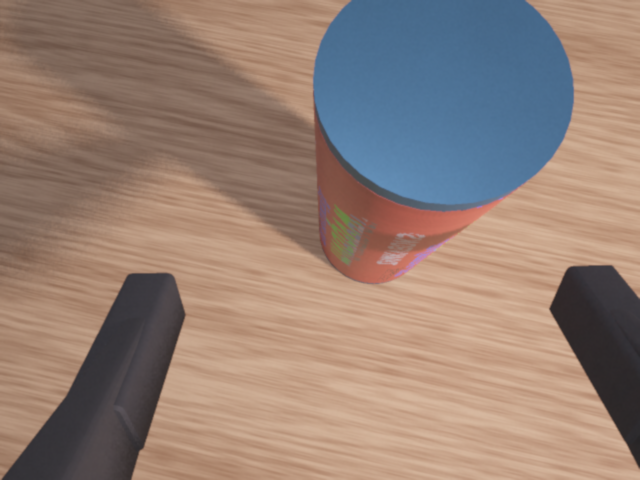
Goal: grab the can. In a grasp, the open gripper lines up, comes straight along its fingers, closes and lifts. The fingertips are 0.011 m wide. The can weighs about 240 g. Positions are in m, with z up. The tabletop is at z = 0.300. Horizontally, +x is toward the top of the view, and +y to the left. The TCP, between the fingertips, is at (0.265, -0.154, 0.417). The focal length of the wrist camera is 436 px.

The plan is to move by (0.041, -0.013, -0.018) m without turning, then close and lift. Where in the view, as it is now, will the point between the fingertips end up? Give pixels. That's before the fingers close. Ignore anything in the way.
(403, 151)

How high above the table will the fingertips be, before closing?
0.099 m

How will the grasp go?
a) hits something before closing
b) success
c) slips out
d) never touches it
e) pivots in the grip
b

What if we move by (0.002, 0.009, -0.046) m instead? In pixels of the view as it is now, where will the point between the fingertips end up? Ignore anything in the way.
(326, 299)

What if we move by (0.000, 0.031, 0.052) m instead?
(124, 243)
